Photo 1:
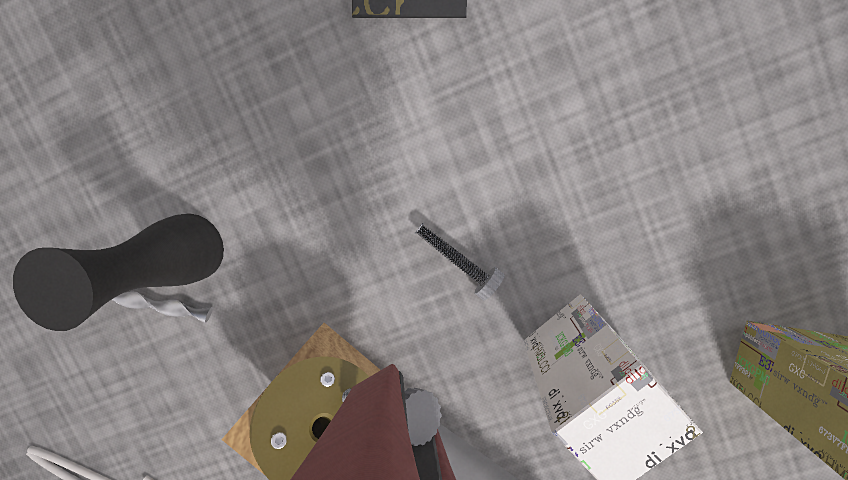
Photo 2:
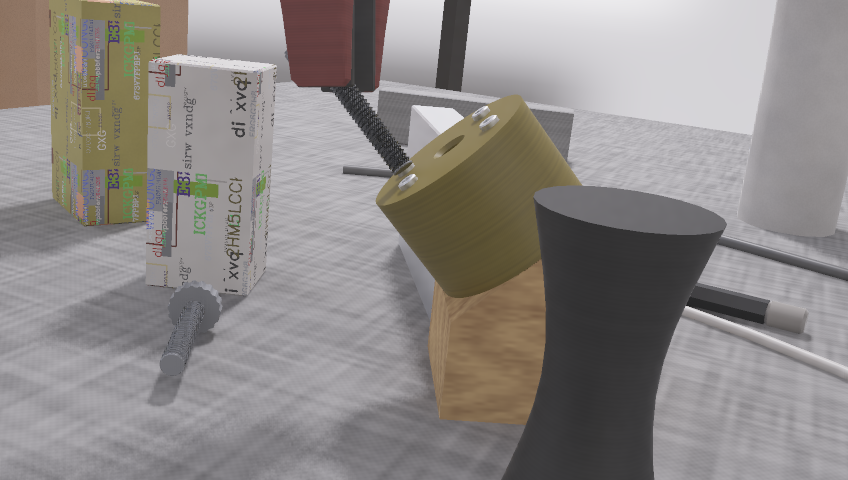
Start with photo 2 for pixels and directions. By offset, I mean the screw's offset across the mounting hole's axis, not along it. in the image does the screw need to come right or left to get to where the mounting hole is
right
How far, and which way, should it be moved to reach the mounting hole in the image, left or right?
12.2 mm right
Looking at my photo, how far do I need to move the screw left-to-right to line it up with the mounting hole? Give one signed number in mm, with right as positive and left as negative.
+12.2 mm
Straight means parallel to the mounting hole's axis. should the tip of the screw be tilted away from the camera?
yes
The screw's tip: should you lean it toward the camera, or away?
away
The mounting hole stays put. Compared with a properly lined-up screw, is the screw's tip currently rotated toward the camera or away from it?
The tip is rotated 20° toward the camera.
